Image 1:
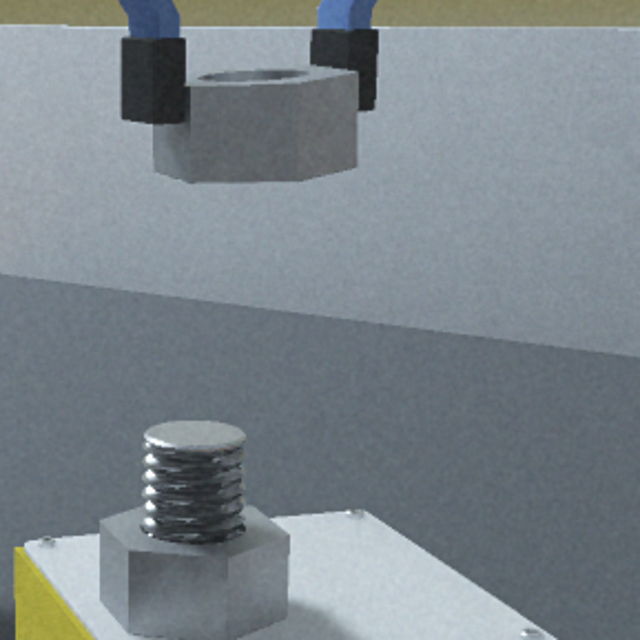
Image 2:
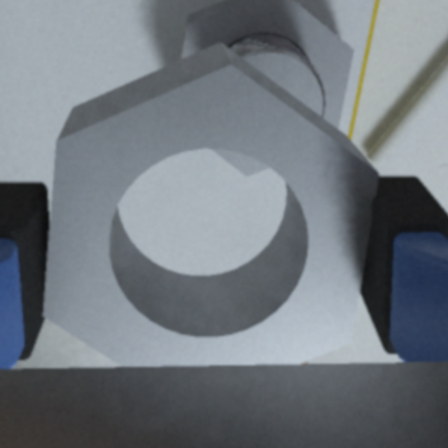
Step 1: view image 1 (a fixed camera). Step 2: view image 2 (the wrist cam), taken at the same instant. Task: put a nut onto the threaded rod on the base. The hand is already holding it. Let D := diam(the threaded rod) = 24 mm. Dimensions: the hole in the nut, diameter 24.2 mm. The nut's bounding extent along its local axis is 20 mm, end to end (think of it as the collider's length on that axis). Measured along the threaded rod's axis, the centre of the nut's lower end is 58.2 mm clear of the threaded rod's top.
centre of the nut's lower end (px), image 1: [253, 170]
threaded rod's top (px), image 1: [194, 432]
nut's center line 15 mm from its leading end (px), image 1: [253, 100]
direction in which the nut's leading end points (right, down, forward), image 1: [0.06, 0.95, 0.31]
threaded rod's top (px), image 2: [269, 105]
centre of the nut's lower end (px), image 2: [202, 196]
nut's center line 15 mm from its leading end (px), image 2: [207, 231]
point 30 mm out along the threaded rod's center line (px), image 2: [282, 141]
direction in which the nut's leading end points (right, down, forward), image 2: [-0.05, -0.26, 0.97]
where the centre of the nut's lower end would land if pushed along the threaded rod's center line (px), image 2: [201, 110]
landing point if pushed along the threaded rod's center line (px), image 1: [246, 424]
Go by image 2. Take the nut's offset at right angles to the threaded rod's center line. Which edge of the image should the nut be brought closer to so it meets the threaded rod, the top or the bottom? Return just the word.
top
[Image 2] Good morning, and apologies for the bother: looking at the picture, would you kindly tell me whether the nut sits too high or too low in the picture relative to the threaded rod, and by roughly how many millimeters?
Too low, by 1.0 mm
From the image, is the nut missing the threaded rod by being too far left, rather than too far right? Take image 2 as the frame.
Yes
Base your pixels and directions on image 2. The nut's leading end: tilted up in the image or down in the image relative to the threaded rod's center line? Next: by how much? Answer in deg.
0.6° down
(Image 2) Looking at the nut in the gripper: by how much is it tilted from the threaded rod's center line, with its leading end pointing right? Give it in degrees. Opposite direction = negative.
-2.3
